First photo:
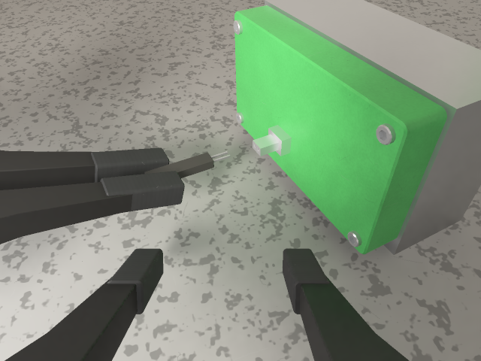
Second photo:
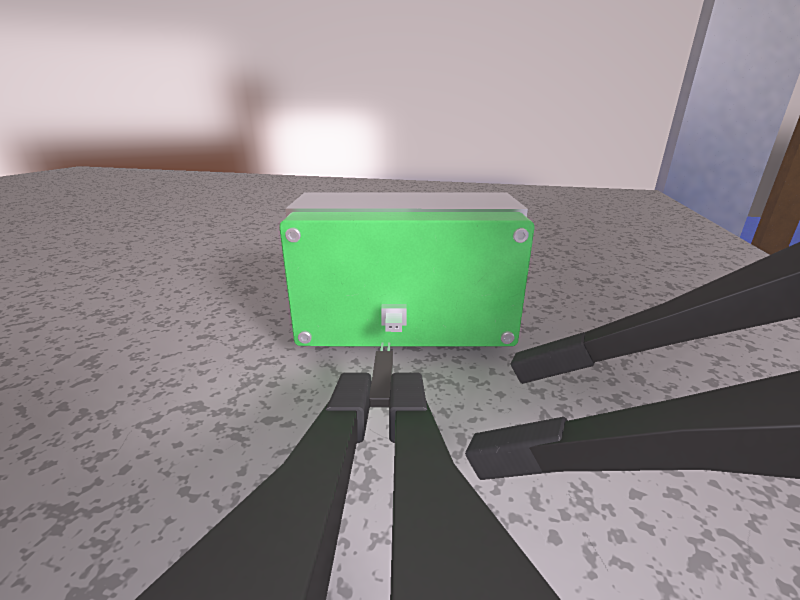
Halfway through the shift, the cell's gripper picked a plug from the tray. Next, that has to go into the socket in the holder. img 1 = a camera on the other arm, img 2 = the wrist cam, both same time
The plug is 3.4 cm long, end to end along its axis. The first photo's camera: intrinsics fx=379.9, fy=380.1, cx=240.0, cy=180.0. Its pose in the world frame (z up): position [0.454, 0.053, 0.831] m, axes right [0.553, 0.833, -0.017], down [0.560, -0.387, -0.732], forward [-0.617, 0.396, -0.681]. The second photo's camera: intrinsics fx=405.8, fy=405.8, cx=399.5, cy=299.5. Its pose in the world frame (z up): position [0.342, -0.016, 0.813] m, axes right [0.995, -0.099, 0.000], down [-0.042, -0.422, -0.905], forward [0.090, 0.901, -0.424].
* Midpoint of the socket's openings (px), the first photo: (256, 148)
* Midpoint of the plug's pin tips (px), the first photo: (228, 154)
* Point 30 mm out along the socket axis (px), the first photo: (189, 171)
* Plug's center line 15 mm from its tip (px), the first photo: (194, 165)
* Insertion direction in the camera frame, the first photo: [0.89, -0.33, 0.33]
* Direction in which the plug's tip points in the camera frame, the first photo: [0.89, -0.31, 0.32]
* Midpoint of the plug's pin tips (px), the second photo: (385, 343)
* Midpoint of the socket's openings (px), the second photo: (393, 327)
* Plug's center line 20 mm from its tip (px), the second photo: (382, 375)
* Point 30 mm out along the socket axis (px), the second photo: (391, 371)
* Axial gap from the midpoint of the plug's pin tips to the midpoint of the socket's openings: 11.6 mm
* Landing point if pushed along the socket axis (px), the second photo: (386, 328)
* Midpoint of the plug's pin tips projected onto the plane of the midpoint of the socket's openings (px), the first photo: (253, 145)
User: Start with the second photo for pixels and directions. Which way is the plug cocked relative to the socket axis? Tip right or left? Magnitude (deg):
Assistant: 1° right
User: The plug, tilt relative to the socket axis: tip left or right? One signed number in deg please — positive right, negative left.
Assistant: 1
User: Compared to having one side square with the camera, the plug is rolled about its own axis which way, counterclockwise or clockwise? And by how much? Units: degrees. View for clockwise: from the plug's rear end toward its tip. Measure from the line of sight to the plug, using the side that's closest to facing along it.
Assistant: Hard to tell from this view: probably between 8° clockwise and 24° counterclockwise. A closer look or another angle would help.
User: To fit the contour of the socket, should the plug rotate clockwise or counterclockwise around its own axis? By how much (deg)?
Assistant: Hard to tell from this view: somewhere between 7° clockwise and 26° counterclockwise. I'd look again from closer, or from another side.
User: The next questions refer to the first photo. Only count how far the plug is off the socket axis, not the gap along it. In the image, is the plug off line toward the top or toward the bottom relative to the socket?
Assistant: Toward the top
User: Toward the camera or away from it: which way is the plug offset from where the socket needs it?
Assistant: Away
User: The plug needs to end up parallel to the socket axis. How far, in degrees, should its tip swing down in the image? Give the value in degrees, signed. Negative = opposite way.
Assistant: -1
